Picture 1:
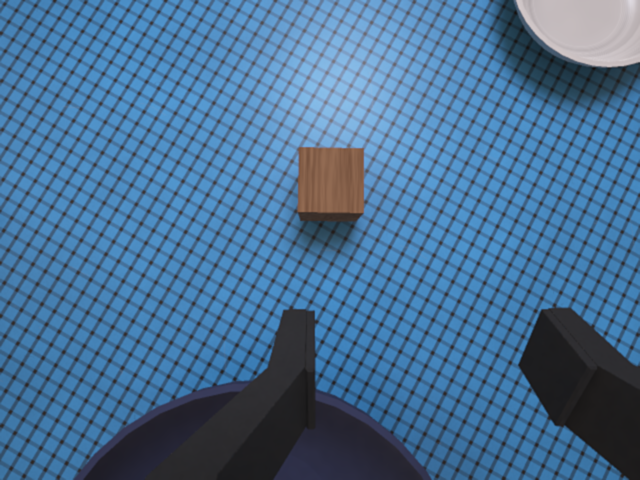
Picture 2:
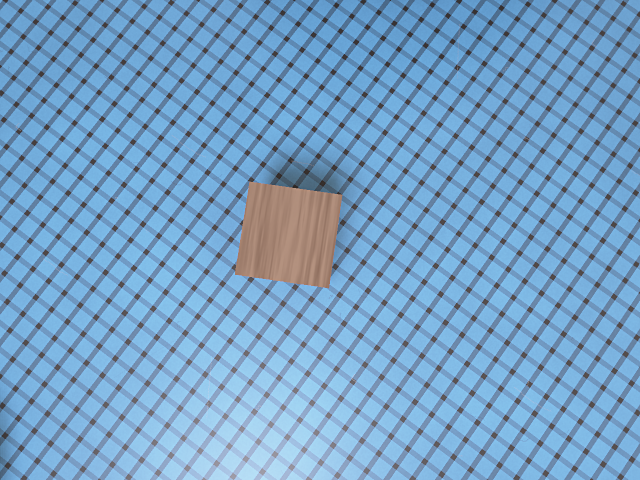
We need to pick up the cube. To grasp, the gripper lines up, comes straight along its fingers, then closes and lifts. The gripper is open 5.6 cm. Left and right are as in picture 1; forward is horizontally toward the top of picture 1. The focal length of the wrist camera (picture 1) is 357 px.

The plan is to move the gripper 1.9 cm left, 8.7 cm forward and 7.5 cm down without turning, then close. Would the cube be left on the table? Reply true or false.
true

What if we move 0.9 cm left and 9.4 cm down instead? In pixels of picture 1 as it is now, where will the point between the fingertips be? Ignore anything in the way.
[350, 303]

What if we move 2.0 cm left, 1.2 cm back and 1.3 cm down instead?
[343, 370]

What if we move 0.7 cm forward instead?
[421, 310]
